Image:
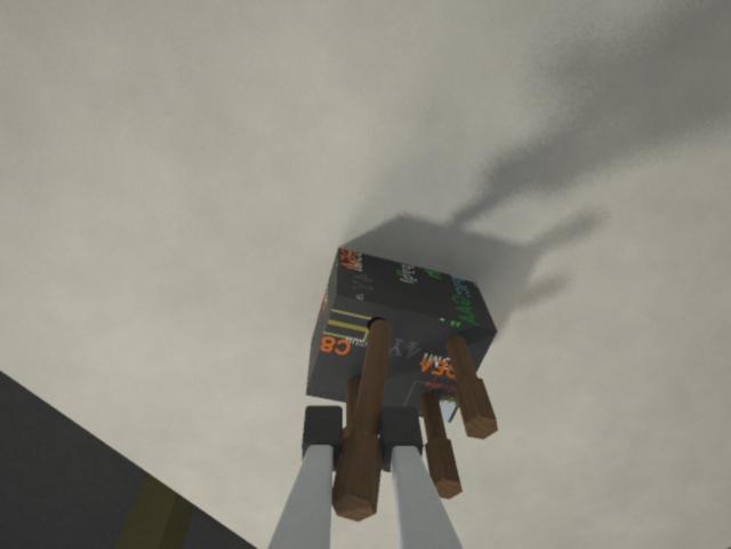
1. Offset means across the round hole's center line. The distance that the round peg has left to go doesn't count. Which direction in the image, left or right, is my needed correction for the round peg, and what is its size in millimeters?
Left, 1.7 mm
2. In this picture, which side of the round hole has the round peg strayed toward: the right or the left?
It has strayed toward the right.
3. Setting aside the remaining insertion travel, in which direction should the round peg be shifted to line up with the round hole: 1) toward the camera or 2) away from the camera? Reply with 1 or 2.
2
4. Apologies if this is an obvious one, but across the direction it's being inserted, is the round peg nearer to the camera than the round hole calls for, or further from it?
nearer
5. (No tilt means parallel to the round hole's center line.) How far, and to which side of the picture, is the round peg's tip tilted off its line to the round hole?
9° to the right
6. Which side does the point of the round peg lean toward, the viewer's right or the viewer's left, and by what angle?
The viewer's right, 9°
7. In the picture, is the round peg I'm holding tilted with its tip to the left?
No
